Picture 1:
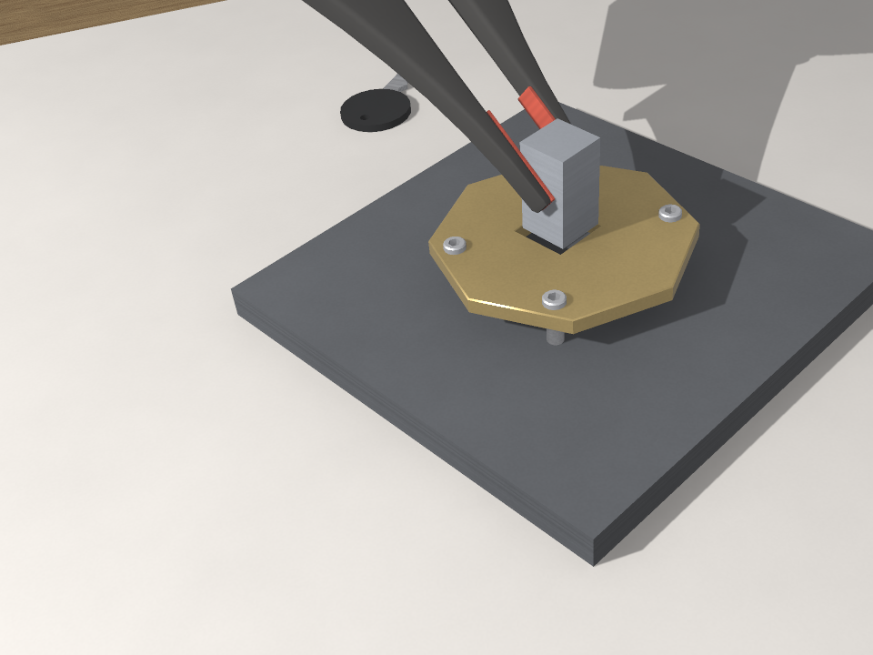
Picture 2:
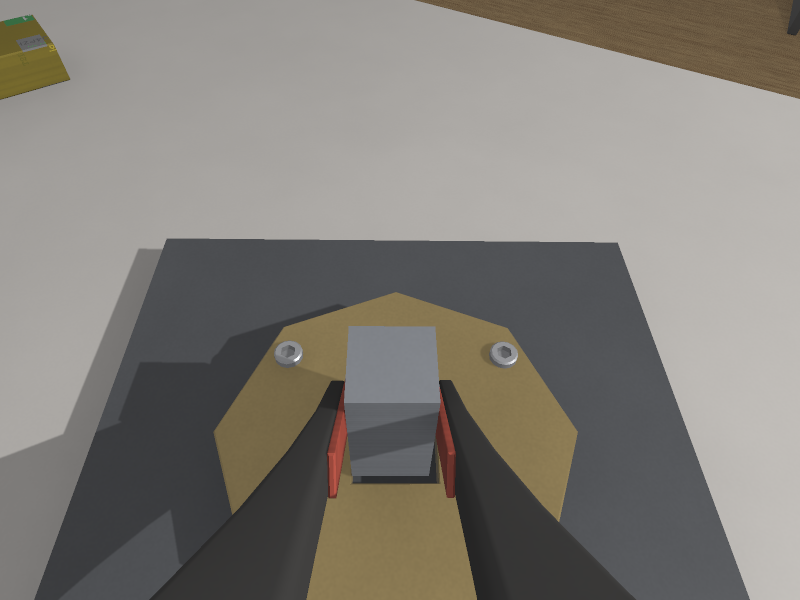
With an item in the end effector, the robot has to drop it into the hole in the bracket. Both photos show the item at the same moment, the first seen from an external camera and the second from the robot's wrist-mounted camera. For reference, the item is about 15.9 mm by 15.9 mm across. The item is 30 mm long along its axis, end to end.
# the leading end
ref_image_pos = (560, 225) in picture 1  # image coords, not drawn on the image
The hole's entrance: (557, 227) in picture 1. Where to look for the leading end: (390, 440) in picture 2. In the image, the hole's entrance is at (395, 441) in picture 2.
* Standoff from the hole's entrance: 0.3 mm
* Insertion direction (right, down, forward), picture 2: [-0.02, 0.63, 0.78]
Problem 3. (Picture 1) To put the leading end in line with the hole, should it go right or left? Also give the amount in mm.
0.8 mm left
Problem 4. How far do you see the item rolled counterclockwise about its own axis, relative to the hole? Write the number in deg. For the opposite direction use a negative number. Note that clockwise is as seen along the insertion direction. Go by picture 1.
0
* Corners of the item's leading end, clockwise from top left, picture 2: (355, 407), (425, 407), (428, 475), (352, 475)
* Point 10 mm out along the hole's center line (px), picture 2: (395, 420)
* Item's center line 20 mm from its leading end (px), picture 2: (391, 392)
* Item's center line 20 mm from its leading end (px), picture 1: (560, 169)
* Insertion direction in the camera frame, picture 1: [0.09, 0.75, 0.66]
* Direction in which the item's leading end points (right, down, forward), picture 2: [-0.02, 0.65, 0.76]
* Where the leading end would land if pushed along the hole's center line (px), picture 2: (390, 440)
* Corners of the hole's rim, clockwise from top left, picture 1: (514, 230), (555, 203), (601, 225), (560, 254)
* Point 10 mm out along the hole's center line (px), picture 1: (557, 200)
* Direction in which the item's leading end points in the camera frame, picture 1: [0.08, 0.74, 0.67]
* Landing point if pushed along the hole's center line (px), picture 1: (560, 226)
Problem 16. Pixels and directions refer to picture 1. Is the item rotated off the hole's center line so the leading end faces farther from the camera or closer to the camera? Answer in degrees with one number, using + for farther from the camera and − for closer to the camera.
1
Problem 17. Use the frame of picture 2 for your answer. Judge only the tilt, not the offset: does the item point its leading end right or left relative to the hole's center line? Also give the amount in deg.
0°
